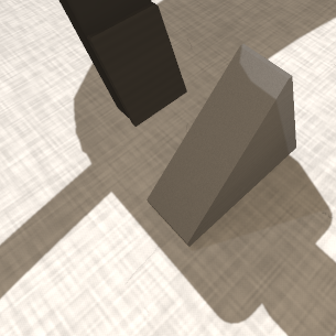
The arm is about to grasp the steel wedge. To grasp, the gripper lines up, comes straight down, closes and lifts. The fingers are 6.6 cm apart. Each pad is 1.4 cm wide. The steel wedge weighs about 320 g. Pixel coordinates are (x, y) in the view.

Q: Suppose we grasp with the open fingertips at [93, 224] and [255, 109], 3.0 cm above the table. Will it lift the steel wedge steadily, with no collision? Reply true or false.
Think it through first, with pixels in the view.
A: Way in: a finger hits the steel wedge at [255, 69].
Answer: false
